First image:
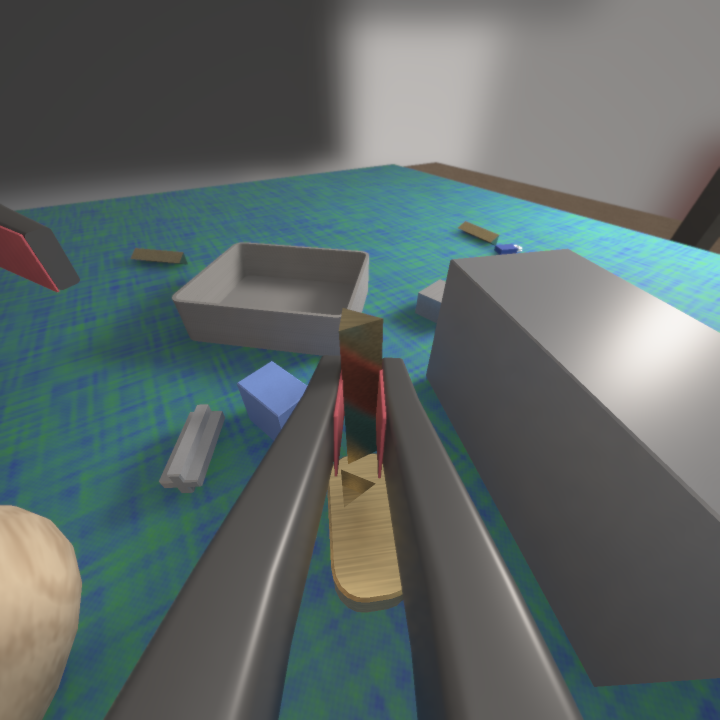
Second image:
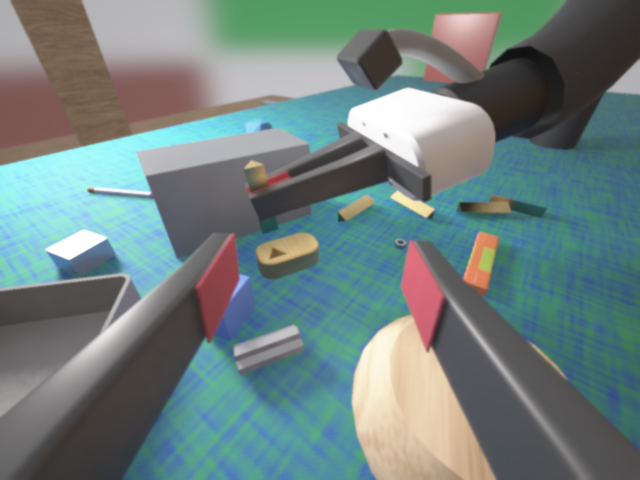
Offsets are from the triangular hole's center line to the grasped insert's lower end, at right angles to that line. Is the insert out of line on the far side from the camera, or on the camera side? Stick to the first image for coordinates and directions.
On the far side from the camera, 2.7 mm.
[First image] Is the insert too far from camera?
Yes
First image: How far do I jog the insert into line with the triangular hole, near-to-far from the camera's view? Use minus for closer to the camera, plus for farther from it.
-2.7 mm
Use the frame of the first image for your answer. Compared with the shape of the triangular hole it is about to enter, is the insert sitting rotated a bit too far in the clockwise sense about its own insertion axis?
Yes
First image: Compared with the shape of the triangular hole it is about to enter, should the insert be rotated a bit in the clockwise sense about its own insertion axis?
No
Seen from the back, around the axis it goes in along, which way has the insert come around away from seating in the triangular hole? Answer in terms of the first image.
Clockwise
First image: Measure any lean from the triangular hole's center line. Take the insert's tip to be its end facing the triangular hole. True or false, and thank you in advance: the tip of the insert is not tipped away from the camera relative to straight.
True
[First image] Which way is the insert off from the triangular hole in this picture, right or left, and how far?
Right, 2.2 mm
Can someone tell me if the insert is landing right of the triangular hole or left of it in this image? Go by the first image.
It's landing right of it.
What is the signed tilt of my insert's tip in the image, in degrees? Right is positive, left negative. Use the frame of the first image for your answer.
2°
